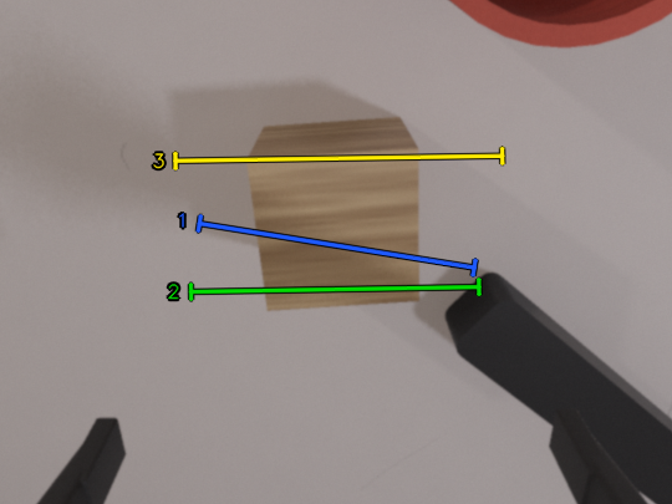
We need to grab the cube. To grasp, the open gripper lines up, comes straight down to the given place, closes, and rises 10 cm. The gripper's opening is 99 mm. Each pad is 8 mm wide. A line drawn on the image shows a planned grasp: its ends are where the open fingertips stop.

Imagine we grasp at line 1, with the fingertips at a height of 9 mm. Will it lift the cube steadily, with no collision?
Yes.
